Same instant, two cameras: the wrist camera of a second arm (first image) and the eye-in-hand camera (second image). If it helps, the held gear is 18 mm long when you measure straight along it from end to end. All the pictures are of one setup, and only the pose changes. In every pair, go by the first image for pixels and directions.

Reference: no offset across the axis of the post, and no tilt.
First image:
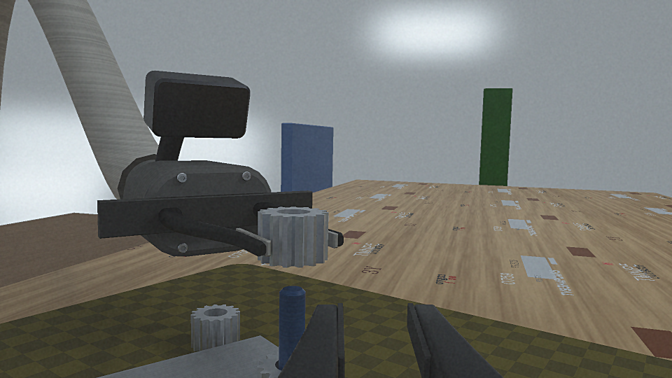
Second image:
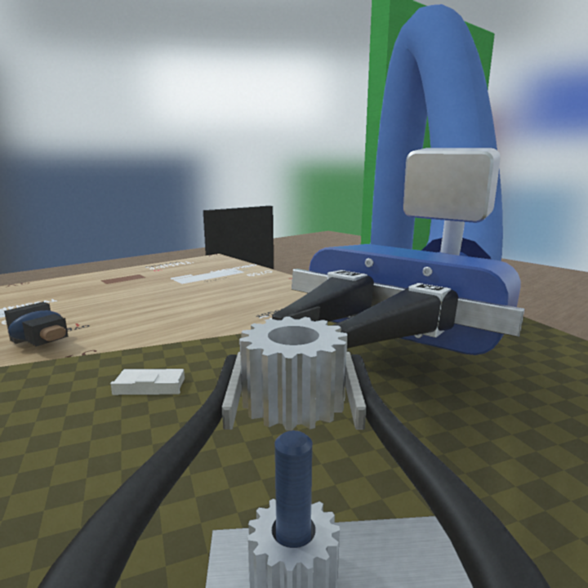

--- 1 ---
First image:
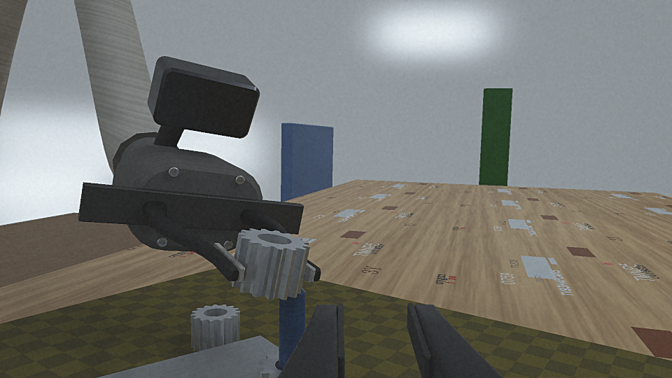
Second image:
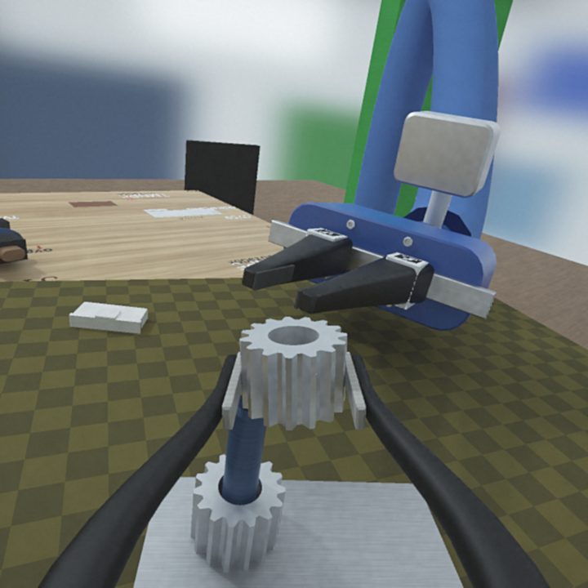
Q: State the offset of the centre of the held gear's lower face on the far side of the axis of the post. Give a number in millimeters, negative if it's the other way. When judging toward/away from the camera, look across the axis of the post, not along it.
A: -4.3
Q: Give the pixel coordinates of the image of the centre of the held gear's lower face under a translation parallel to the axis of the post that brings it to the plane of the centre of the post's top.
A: (265, 292)
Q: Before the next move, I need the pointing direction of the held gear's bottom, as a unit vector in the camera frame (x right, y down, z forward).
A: [-0.20, 0.97, 0.13]

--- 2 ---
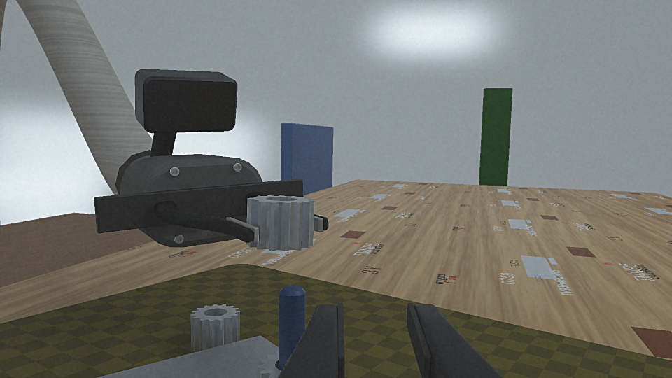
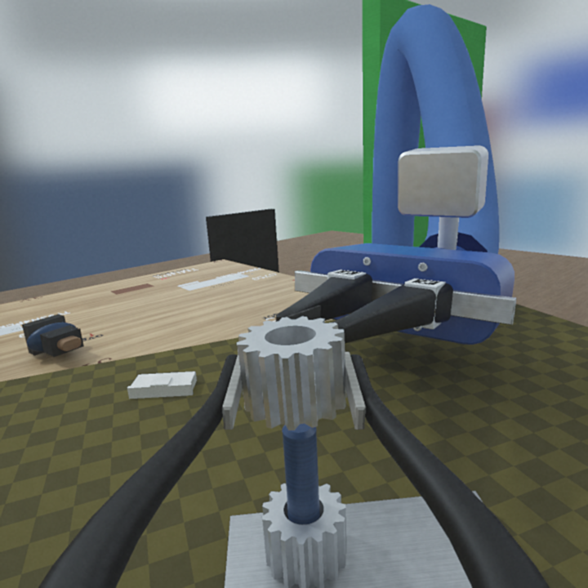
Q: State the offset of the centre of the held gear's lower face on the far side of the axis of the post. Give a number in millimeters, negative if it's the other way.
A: 10.1
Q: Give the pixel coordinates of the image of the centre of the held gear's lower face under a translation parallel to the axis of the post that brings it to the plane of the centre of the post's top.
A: (279, 281)
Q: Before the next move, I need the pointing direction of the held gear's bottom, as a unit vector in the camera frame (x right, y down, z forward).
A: [-0.04, 1.00, 0.09]

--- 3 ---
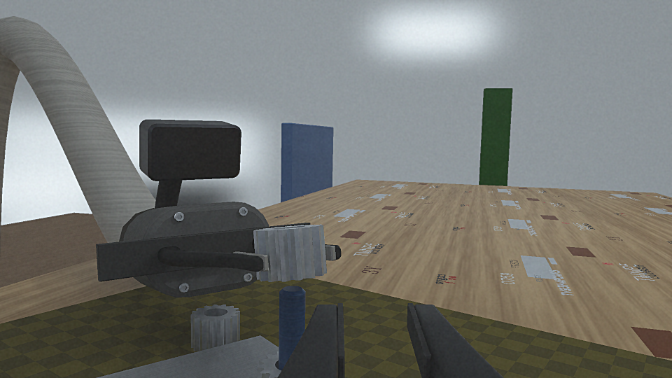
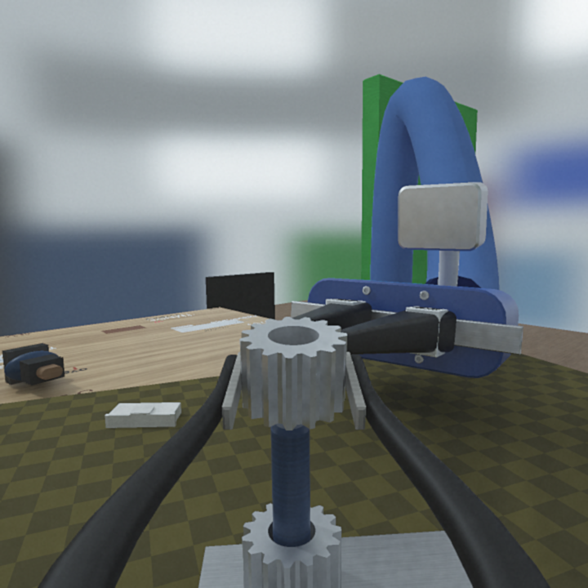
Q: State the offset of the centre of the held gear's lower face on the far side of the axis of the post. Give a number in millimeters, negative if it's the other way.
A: -1.6
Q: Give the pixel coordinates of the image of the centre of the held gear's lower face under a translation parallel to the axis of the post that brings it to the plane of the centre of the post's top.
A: (291, 289)
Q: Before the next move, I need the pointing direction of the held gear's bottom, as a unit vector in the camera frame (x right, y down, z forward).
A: [0.08, 1.00, -0.02]

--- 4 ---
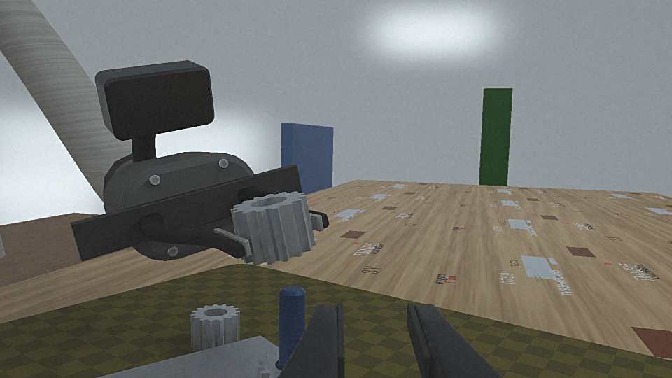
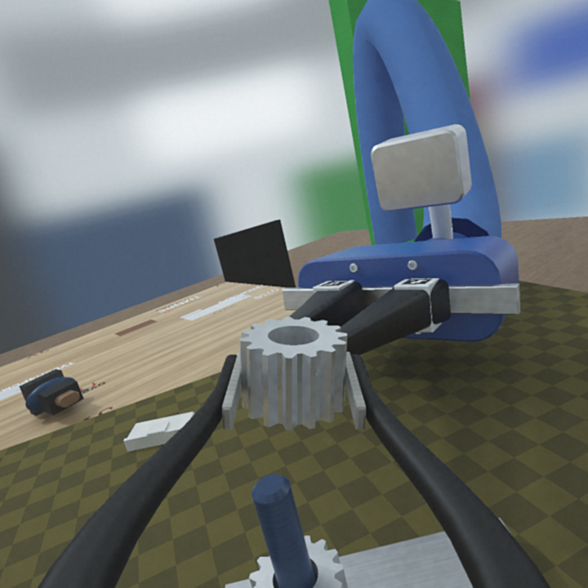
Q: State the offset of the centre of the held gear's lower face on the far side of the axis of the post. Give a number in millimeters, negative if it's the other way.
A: -11.7
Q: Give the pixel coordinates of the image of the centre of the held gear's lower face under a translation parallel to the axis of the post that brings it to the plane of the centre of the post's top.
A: (278, 298)
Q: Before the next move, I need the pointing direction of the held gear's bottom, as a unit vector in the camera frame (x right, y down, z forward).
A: [0.17, 0.96, 0.20]

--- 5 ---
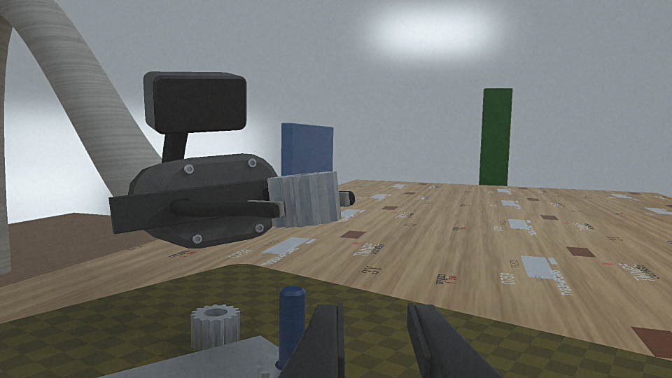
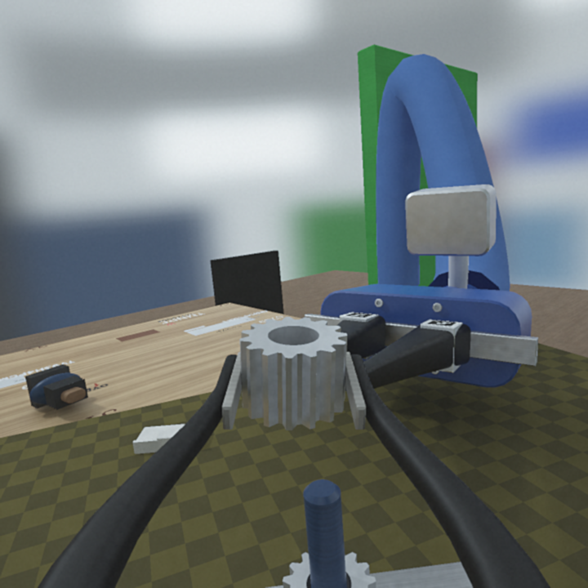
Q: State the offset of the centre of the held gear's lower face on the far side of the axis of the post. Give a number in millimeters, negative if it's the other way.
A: 2.1
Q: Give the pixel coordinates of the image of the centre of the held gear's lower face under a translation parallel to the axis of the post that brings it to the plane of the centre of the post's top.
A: (306, 287)
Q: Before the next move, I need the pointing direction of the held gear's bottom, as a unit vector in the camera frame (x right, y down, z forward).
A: [0.10, 0.99, 0.06]
